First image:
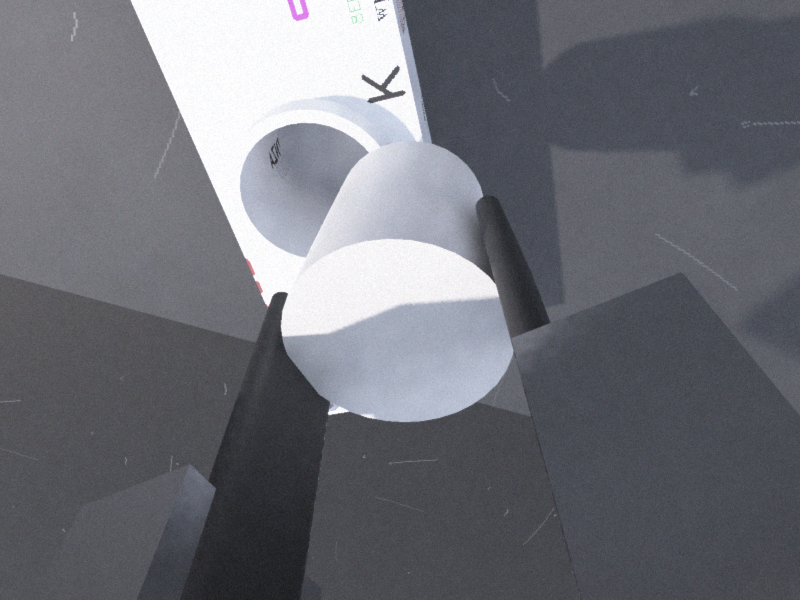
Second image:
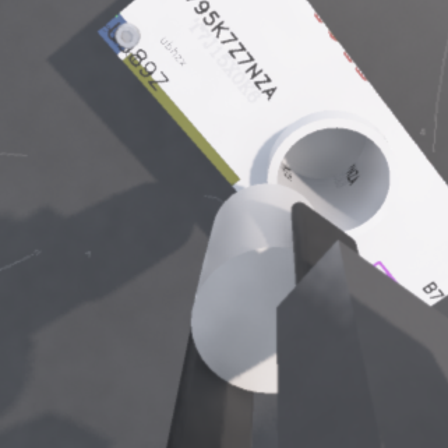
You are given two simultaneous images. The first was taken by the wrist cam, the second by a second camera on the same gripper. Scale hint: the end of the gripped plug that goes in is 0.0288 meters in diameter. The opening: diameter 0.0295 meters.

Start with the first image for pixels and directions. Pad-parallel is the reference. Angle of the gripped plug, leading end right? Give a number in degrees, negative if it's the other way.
4
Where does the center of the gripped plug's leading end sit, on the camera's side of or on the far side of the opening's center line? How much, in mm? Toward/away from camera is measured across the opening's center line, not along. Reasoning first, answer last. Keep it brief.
The first image: leading end at [411, 211], opening at [313, 195]
The second image: leading end at [266, 234], opening at [333, 181]
Let g be the gap along the axis, d the offset away from the first image's camera, and s the offset to the right in the first image
s ≈ 19.1 mm
In the first image it looks -3.9 mm out along the axis: 0.43 g + 0.89 d - 0.17 s = -3.9
In the second image it looks 8.1 mm out along the axis: 0.4 g - 0.91 d - 0.06 s = 8.1
Solving: g = 10.2 mm, d = -5.7 mm
Answer: 5.7 mm to the camera's side
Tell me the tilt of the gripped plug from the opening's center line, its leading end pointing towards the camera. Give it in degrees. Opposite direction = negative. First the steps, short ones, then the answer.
Leading end at [411, 211]
30 mm back along its center line: [400, 306]
If it were straight, that would be at [410, 302]
The difference has a component of 6.3 px away from the camera
At about 5.88 px/mm, that's 6.3 / 5.88 = 1.1 mm
Its tail end leans asin(1.1 / 30) = 2° that way, so its leading end points towards the camera
Answer: 2
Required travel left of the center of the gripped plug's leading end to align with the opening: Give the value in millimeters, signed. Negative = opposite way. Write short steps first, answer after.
Leading end at [411, 211], opening at [313, 195]
Gap along the axis ≈ 10.2 mm
Pushed straight in, it lands at [411, 189]
Its miss has a component of 95.7 px right
Scale that way ≈ 5.0 px/mm
Offset = 95.7 / 5.0 = 19.1 mm
Answer: 19.1
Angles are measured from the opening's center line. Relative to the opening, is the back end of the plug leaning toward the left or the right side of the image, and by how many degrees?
Toward the left side, 2 degrees
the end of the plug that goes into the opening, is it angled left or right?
right
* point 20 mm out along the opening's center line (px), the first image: [296, 242]
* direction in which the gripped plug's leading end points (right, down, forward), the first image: [0.07, -0.58, 0.81]
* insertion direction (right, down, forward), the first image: [0.02, -0.56, 0.83]
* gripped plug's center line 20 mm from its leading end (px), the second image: [269, 274]
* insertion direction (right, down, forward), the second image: [-0.01, -0.29, 0.96]
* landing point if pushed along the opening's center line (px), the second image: [266, 216]
